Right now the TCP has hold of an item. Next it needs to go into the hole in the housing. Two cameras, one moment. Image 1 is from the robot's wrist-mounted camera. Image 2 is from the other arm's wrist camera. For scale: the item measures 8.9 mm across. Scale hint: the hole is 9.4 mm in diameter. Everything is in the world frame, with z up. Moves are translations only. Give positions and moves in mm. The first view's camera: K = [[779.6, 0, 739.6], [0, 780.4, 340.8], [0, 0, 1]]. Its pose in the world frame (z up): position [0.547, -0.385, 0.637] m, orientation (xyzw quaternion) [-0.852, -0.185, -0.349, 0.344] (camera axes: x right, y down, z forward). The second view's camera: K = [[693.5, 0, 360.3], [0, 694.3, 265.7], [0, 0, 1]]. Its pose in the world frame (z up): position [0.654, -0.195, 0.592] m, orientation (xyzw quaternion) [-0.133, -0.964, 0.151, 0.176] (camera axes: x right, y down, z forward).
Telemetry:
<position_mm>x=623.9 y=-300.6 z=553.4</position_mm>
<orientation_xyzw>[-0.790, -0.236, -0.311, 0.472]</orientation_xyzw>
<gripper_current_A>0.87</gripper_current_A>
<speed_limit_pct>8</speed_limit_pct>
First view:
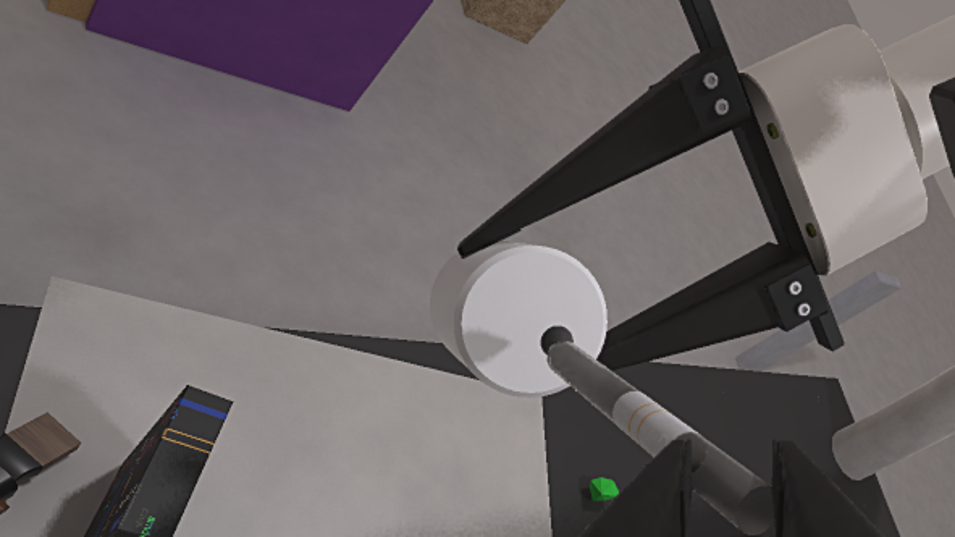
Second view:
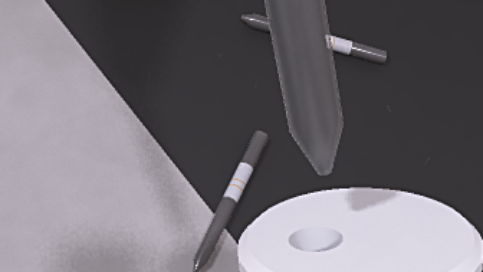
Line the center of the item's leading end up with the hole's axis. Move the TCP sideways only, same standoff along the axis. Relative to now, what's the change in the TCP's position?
x=3.1 y=1.9 z=1.8
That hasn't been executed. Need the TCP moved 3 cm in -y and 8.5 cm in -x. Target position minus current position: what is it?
x=-85.0 y=-30.0 z=0.0
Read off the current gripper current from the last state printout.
0.87 A
